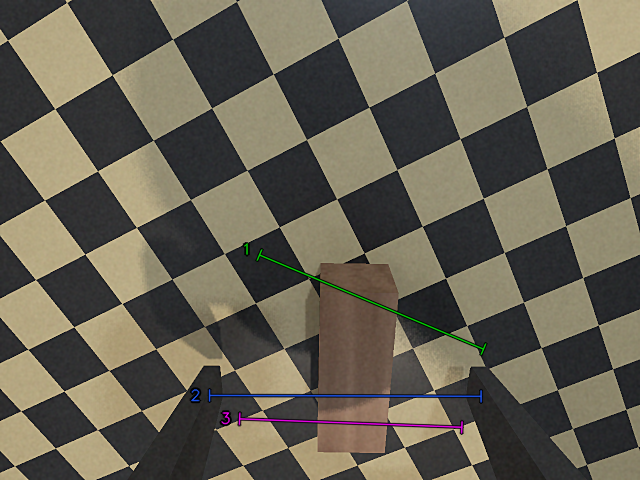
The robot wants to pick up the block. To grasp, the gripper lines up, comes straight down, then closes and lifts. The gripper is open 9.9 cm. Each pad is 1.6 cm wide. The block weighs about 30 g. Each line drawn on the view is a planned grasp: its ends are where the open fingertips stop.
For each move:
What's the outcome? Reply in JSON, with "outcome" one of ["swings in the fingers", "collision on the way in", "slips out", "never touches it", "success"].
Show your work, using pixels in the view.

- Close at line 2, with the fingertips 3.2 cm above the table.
Open fingertips: [209, 395] and [481, 396]
Way in: clear.
Between the pads: nothing. They close 0.6 cm short of it.
Answer: {"outcome": "never touches it"}
